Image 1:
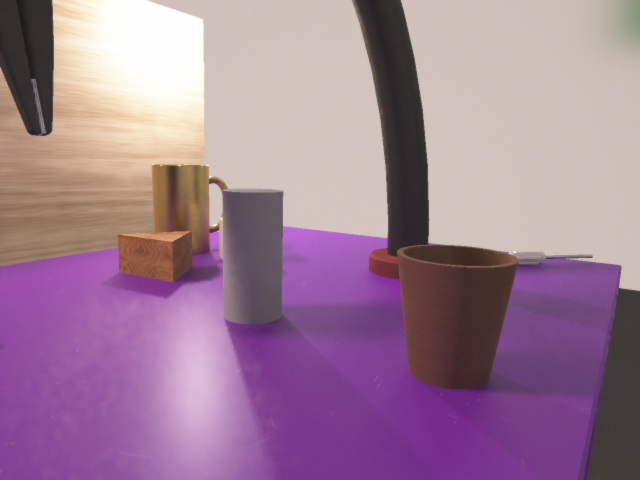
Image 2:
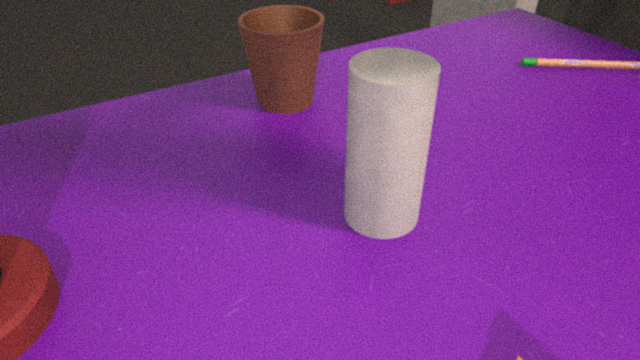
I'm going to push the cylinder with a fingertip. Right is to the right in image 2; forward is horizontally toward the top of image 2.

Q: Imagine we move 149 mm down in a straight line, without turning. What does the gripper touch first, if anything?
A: The table
